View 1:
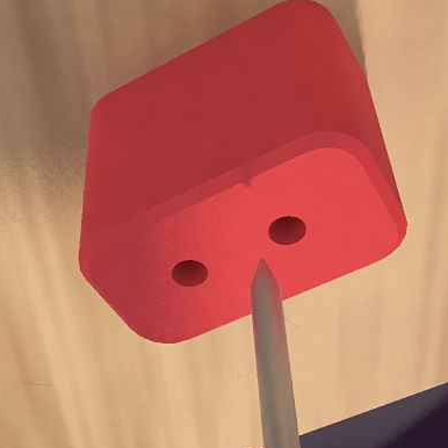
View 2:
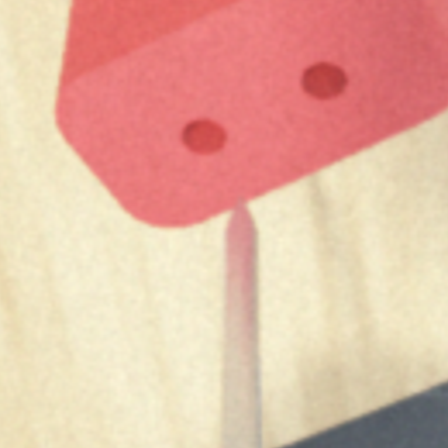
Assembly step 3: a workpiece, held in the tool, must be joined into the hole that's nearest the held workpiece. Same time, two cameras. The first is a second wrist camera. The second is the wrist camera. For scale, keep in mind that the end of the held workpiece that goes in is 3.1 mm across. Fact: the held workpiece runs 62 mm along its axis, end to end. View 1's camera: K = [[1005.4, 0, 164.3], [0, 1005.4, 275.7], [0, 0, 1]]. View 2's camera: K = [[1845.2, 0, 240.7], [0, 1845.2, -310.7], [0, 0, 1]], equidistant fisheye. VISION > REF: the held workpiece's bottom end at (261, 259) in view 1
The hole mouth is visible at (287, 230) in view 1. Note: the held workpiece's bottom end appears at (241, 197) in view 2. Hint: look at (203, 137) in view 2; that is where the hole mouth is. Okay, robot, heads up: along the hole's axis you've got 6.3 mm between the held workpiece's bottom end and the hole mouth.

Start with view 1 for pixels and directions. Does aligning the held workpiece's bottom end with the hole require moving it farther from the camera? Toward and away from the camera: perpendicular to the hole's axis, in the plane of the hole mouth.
Yes
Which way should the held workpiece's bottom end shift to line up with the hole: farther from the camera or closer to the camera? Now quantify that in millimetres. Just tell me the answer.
Farther, 2.1 mm
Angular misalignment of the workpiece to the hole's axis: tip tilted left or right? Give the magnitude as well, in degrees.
Right, 0.3 degrees
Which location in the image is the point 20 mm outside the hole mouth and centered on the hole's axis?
(308, 371)
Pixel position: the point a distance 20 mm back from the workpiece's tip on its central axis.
(278, 412)
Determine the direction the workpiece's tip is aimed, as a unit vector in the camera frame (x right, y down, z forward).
[0.00, -0.68, 0.74]
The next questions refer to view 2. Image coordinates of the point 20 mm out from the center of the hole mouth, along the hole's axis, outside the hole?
(197, 293)
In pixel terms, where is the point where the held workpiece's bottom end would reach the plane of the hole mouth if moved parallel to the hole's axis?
(241, 151)
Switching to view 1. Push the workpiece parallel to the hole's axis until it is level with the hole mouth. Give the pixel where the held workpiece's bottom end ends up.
(257, 219)
